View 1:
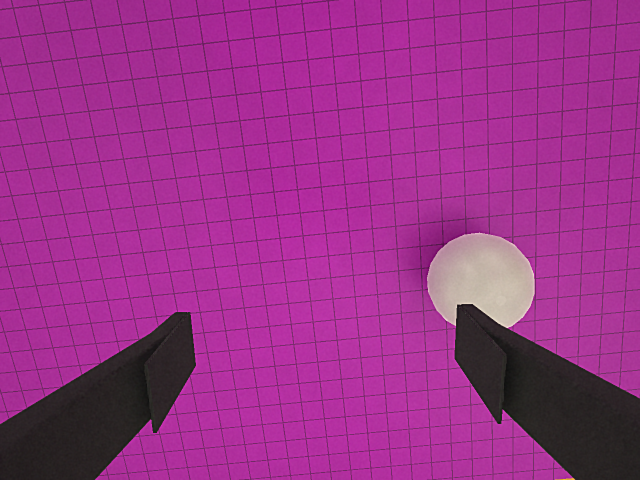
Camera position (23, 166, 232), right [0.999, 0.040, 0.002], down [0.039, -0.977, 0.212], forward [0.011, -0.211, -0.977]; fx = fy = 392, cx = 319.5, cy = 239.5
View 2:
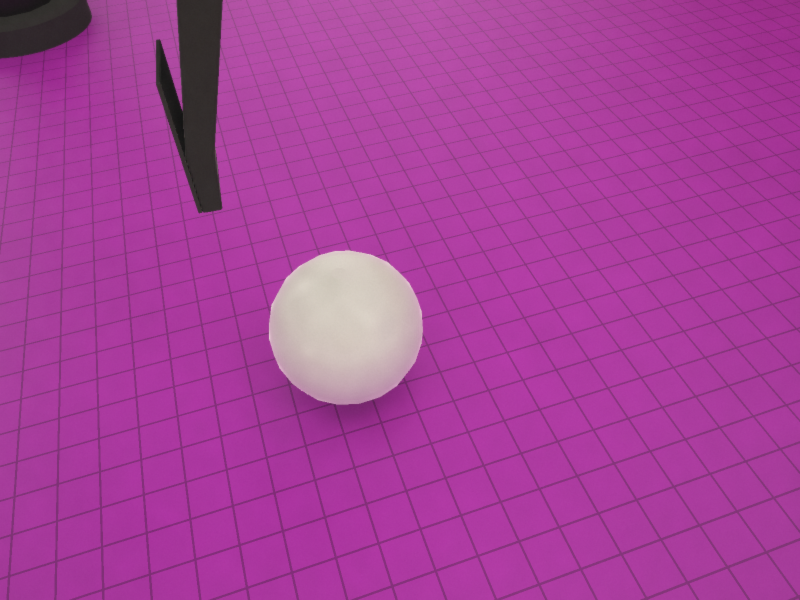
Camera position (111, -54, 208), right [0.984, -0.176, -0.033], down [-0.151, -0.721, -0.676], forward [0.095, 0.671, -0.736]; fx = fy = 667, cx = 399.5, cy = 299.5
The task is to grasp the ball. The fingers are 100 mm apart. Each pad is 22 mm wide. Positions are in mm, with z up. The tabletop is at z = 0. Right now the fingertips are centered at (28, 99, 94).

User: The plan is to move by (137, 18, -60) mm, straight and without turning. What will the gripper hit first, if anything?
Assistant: The ball

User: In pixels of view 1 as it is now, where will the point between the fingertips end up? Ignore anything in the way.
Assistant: (583, 262)

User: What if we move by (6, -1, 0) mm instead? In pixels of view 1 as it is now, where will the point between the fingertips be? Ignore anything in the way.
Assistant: (339, 338)

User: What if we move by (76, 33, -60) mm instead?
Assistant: (472, 228)

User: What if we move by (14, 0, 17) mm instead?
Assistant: (367, 359)

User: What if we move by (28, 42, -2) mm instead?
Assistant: (405, 230)
